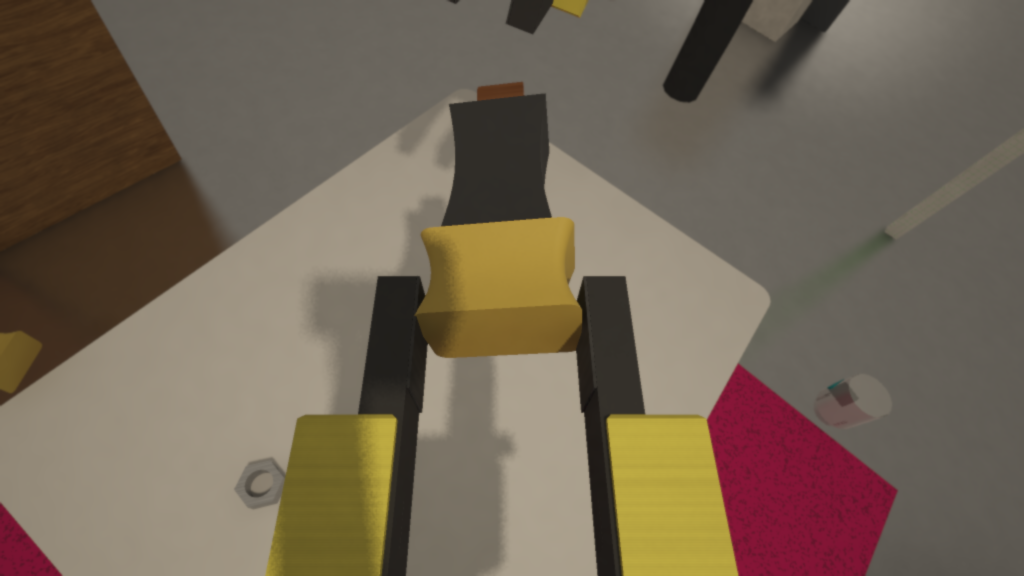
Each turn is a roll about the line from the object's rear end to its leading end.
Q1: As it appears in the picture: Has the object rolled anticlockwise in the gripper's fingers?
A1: yes
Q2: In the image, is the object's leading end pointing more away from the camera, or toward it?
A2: away
